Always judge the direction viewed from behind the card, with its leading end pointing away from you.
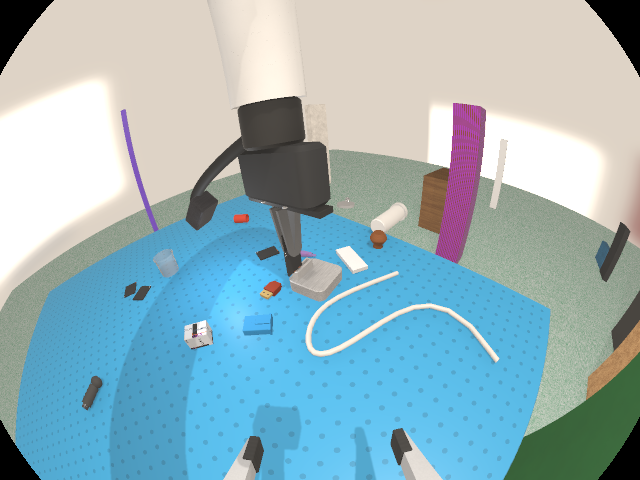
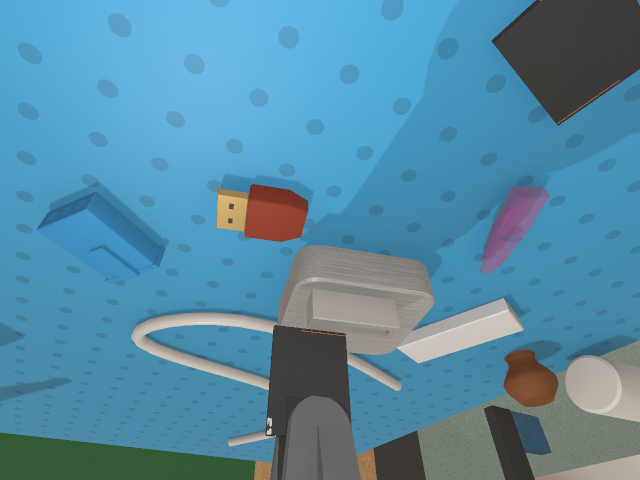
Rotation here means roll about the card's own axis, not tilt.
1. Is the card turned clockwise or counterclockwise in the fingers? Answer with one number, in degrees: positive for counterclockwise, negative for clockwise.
+9
